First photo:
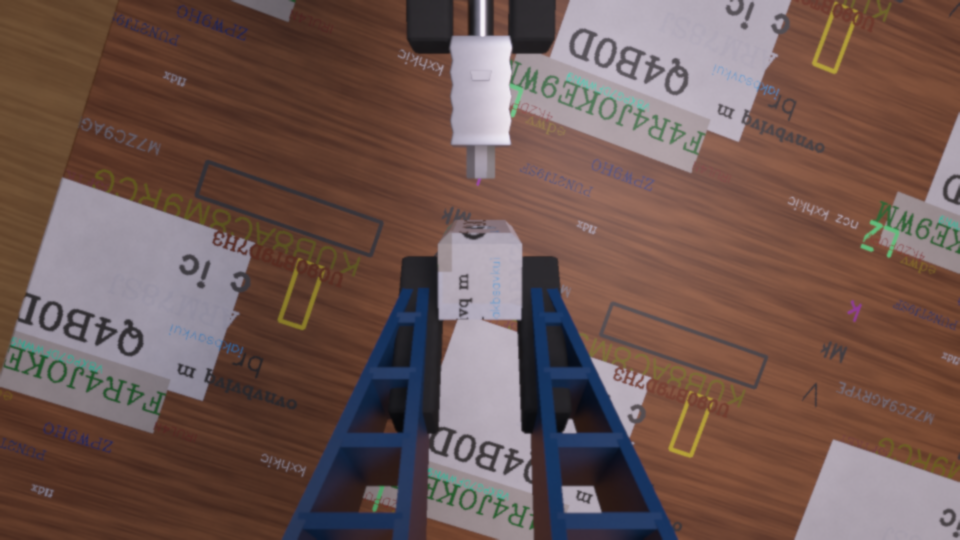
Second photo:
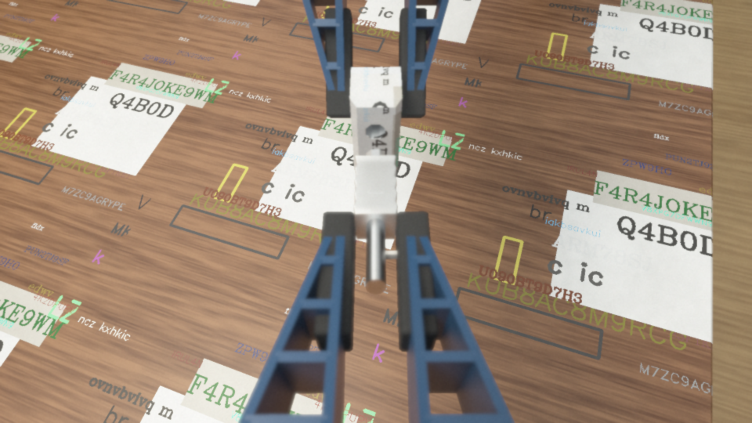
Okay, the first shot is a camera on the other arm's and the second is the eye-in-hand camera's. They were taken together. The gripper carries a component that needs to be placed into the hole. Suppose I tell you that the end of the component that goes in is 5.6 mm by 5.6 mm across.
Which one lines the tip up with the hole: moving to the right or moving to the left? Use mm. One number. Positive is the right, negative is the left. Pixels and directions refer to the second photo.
0.0

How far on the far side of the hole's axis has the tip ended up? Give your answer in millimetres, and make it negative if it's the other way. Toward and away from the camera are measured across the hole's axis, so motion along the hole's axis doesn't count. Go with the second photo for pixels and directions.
0.0

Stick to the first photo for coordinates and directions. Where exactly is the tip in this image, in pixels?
(480, 178)

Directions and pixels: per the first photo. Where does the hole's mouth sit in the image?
(480, 227)

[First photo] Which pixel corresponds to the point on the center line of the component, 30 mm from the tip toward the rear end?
(480, 19)

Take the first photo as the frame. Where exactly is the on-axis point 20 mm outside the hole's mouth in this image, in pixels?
(480, 125)

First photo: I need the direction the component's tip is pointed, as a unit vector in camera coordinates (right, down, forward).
[0.00, 0.99, 0.17]

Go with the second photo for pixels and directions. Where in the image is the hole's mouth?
(375, 131)

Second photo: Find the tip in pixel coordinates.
(375, 155)

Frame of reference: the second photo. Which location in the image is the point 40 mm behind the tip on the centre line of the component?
(375, 275)

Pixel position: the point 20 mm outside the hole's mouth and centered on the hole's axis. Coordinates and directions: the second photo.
(375, 181)

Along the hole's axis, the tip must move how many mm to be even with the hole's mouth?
9.8 mm

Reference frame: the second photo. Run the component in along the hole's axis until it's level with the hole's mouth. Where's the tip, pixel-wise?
(375, 131)

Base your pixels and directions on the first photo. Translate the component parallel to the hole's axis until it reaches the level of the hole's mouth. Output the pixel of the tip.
(480, 227)
